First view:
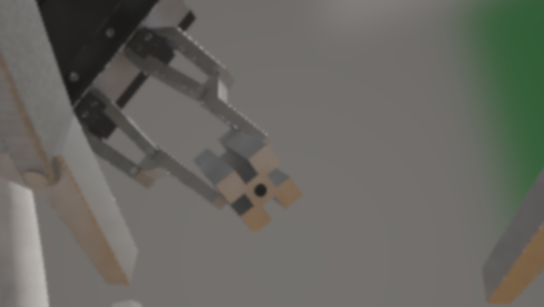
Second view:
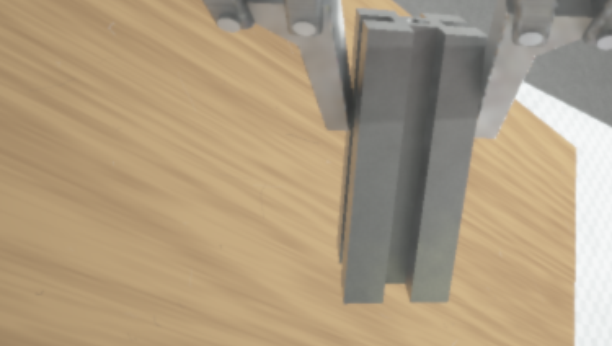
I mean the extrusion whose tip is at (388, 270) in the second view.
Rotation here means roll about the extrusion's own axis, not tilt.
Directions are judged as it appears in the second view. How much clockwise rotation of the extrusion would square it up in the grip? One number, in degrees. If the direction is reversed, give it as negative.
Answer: 11.5
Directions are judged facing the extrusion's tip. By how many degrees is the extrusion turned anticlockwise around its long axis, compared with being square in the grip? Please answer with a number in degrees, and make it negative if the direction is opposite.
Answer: -11.5
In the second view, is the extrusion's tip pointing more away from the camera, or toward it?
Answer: Away
